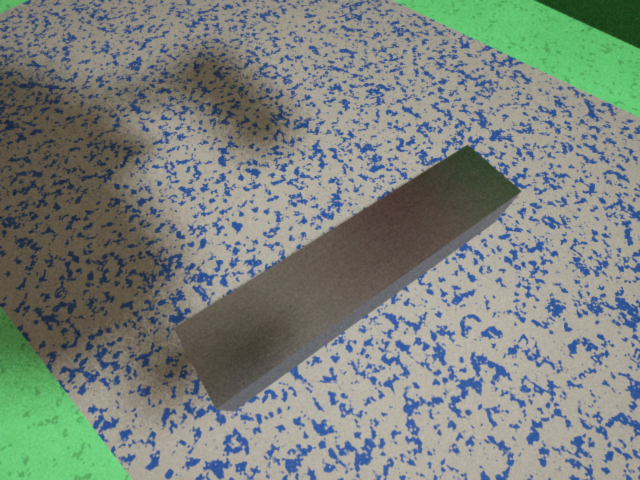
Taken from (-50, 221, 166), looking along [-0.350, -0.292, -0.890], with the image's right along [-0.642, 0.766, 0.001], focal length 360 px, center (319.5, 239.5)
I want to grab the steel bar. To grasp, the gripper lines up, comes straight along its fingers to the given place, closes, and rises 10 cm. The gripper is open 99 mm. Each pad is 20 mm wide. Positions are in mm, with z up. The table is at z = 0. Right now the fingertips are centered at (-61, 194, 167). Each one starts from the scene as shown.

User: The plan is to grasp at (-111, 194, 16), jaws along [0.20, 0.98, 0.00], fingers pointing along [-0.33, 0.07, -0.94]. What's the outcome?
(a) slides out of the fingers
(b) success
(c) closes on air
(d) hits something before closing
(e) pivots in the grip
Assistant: b

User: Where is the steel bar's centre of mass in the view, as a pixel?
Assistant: (360, 266)

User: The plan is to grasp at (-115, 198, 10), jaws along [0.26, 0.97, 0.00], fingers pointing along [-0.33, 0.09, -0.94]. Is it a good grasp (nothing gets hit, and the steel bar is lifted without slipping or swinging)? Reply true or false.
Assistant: true

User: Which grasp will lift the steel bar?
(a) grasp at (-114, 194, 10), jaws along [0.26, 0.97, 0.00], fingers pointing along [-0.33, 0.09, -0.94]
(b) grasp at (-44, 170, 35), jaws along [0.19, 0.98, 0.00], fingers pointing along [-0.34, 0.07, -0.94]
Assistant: (a)

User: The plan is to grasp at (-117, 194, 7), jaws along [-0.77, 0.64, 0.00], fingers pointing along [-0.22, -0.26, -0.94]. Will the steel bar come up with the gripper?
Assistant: No

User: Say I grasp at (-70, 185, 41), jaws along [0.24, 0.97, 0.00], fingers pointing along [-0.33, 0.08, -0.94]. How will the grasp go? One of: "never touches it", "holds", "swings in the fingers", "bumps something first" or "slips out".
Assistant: never touches it

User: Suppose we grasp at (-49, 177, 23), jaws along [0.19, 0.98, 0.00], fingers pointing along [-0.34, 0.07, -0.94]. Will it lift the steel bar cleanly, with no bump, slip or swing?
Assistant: No

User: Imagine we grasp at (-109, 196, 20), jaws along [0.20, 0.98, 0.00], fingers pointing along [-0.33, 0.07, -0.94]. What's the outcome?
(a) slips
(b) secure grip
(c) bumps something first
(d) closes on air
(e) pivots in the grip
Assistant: b
